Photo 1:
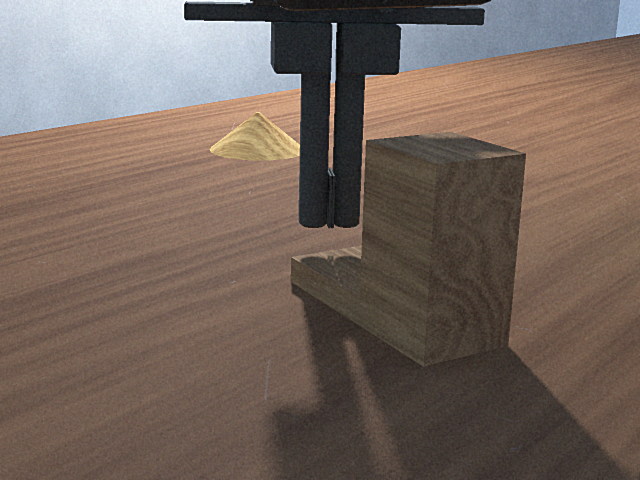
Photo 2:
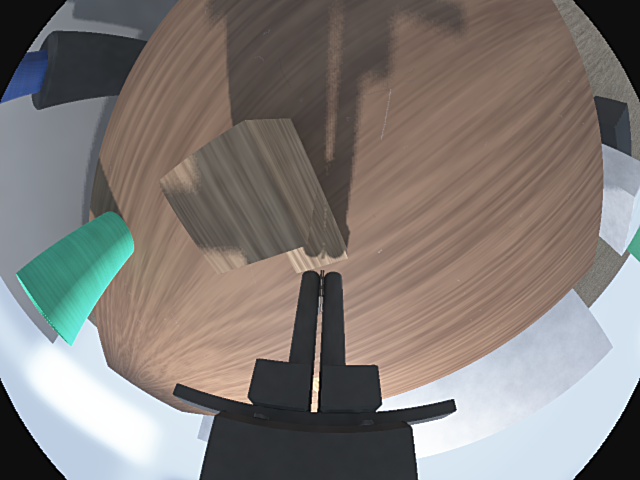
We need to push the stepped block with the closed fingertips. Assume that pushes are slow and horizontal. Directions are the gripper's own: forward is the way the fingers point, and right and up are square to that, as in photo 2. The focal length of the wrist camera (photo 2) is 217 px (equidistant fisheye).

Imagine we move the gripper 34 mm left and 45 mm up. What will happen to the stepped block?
It slides, and turns clockwise by about 20° (seen from above).

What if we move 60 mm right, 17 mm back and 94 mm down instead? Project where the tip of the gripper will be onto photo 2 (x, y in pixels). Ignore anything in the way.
(384, 370)
